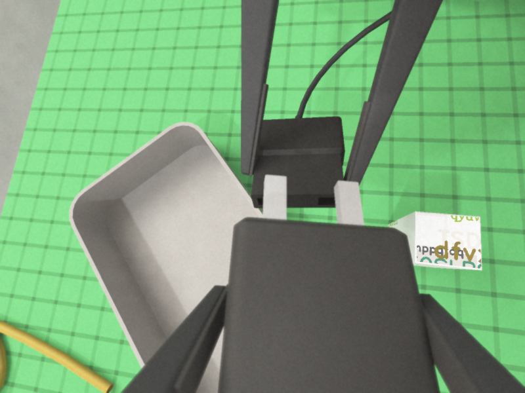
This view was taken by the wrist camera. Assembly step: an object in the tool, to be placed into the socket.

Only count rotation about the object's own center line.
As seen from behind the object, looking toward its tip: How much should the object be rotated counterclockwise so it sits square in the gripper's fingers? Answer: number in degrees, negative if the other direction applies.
+13
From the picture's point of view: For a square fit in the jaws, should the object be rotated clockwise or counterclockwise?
Counterclockwise
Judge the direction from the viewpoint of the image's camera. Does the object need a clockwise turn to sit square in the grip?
No
